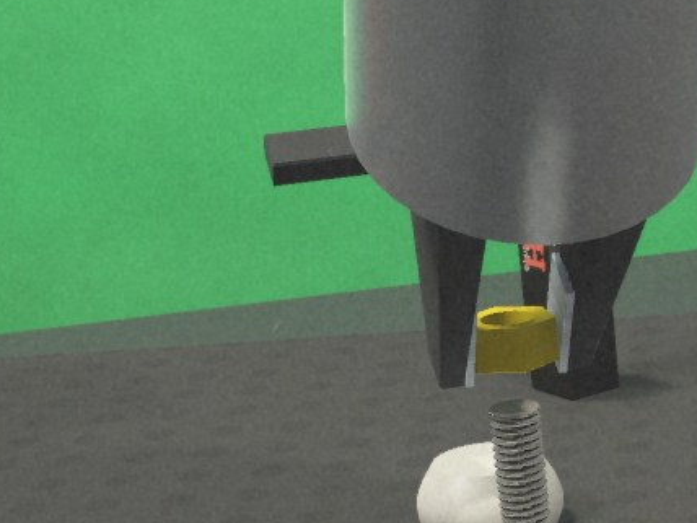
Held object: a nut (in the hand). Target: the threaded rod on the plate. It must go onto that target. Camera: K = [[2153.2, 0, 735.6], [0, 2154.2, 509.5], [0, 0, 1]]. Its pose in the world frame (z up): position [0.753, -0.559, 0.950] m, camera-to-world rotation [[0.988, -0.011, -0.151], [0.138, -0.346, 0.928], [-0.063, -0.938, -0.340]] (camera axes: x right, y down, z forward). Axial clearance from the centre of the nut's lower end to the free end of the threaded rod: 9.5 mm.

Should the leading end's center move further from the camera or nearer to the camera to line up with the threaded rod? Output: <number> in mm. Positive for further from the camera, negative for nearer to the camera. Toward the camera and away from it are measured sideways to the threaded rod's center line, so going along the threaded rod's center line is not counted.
-3.5
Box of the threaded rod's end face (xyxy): [488, 398, 539, 414]
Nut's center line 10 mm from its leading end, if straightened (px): [507, 318]
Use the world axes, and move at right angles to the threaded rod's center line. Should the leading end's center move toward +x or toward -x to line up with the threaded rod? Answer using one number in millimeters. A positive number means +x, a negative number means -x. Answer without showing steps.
0.4
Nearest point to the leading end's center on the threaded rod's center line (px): [509, 365]
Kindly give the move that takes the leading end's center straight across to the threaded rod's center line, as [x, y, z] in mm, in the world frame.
[0.4, -3.5, 0.0]
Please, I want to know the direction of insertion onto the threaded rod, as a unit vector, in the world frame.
[0.00, 0.00, -1.00]
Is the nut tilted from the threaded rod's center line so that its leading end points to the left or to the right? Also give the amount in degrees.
0.0 deg
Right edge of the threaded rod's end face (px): [539, 404]
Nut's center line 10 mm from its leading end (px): [507, 318]
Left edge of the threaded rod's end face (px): [488, 408]
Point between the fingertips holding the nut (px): [509, 360]
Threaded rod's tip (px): [514, 406]
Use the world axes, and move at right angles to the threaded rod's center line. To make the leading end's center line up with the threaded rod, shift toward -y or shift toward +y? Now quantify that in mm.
3.5 mm -y
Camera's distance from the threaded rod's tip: 49.0 cm
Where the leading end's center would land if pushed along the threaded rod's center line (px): [515, 401]
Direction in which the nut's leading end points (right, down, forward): [0.06, 0.94, 0.34]
